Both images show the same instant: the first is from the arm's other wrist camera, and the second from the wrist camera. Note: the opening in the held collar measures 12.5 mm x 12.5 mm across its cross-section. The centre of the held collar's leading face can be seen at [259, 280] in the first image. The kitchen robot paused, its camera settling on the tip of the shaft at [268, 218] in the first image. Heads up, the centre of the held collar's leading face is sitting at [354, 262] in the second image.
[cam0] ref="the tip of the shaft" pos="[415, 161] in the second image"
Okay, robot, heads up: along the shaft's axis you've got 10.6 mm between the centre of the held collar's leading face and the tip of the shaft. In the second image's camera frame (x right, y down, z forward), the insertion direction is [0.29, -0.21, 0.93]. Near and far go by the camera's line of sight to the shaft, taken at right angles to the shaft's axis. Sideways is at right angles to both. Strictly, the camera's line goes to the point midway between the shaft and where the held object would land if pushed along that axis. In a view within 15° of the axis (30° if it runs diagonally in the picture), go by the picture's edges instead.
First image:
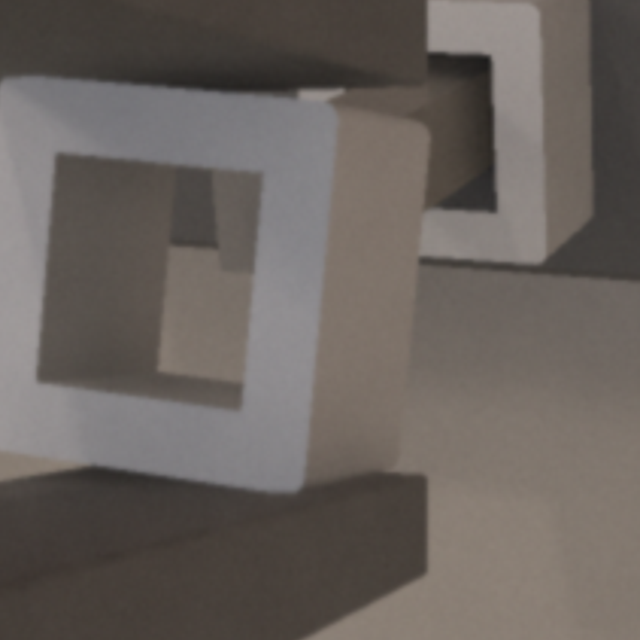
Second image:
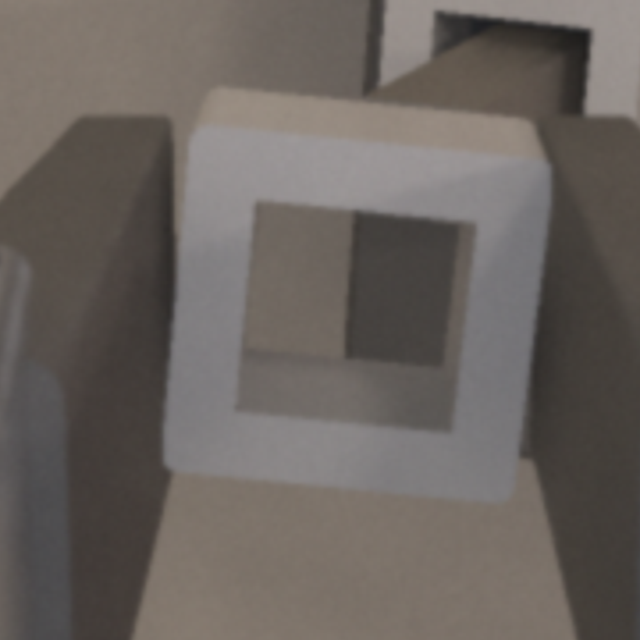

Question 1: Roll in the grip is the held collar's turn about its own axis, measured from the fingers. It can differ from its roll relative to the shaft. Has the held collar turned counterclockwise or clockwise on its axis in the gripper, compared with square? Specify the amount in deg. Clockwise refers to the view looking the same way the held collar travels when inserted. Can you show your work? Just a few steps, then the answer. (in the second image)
Across its leading end, its midline runs from [191, 246] to [517, 279]
Square in the fingers, that would run from [191, 262] to [518, 262]
So it's rolled about 6° clockwise
Final answer: 6 degrees clockwise
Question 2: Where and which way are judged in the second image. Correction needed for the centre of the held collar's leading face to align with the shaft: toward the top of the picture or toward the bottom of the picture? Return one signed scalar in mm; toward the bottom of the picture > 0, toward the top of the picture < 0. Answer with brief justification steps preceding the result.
Leading end at [354, 262], shaft at [415, 161]
Gap along the axis ≈ 10.6 mm
Pushed straight on, it lands at [401, 226]
Its miss has a component of 66.7 px toward the bottom of the picture
Scale that way ≈ 14.63 px/mm
Offset = 66.7 / 14.63 = 4.6 mm
Final answer: -4.6
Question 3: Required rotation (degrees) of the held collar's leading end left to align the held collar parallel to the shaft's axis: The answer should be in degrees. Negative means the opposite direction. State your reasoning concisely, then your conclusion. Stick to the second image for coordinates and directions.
Leading end at [354, 262]
10 mm back along its center line: [354, 305]
If it were straight, that would be at [304, 301]
The difference has a component of 48.1 px right
At about 16.41 px/mm, that's 48.1 / 16.41 = 2.9 mm
Its back end leans asin(2.9 / 10) = 17° that way, so its leading end points left
Final answer: -17
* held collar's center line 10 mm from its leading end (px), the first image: [173, 279]
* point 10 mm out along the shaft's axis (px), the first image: [194, 261]
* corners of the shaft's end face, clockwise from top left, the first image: [210, 156], [319, 163], [327, 279], [220, 271]
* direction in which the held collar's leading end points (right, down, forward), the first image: [0.29, -0.02, 0.96]
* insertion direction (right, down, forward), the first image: [0.28, -0.31, 0.91]
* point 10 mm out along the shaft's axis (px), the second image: [372, 190]
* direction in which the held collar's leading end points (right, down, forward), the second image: [0.00, -0.23, 0.97]
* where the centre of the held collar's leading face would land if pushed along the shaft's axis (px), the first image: [333, 232]
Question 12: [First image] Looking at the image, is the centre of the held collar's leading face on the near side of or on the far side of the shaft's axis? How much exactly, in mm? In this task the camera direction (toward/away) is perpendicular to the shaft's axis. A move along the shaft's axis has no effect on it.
3.6 mm to the near side
